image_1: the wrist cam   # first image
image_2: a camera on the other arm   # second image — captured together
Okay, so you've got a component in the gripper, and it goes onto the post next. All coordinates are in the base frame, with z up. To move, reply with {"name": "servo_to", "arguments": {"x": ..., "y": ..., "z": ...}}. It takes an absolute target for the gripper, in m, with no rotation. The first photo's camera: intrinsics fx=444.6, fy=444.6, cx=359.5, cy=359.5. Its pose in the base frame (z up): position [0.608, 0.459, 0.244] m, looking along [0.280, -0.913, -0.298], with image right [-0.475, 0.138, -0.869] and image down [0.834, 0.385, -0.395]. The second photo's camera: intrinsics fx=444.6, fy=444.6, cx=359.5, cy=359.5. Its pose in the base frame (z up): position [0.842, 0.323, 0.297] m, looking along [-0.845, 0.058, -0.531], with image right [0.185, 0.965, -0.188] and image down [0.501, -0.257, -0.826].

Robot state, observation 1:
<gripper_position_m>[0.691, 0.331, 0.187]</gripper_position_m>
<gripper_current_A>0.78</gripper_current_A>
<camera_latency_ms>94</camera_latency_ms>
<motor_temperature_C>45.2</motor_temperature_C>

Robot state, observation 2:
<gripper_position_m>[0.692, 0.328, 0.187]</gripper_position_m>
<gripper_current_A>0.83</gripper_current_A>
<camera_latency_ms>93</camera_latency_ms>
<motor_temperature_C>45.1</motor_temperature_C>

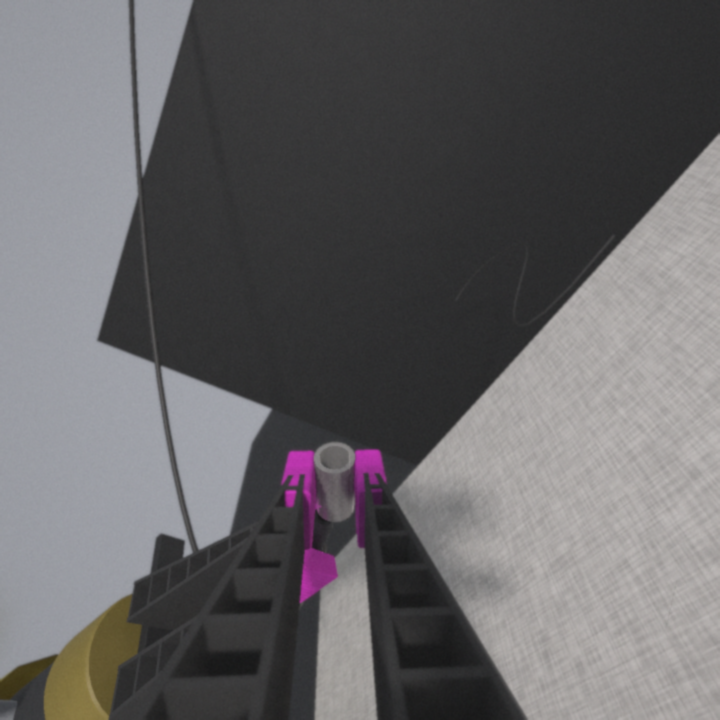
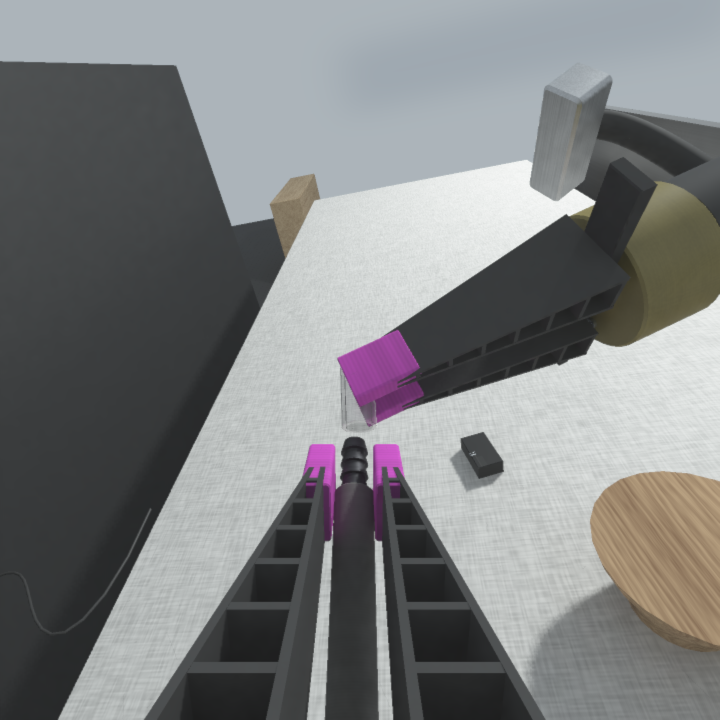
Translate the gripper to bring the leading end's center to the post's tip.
{"name": "servo_to", "arguments": {"x": 0.700, "y": 0.325, "z": 0.188}}
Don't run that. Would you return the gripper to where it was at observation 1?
{"name": "servo_to", "arguments": {"x": 0.691, "y": 0.331, "z": 0.187}}
